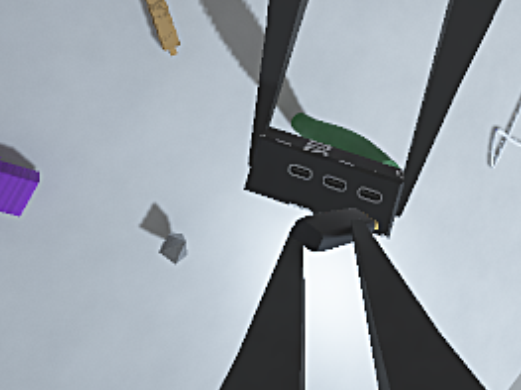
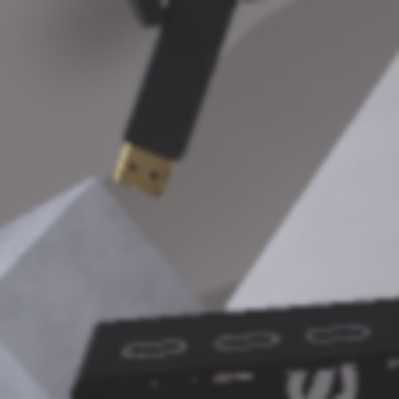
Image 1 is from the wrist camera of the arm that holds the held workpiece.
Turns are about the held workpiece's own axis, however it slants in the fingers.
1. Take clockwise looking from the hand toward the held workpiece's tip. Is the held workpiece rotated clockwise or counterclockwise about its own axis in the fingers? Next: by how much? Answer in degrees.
Clockwise, 34 deg

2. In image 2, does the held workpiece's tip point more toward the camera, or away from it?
Away

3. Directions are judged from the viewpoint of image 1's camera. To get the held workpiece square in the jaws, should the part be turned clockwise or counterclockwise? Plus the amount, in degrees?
Counterclockwise, 34 deg
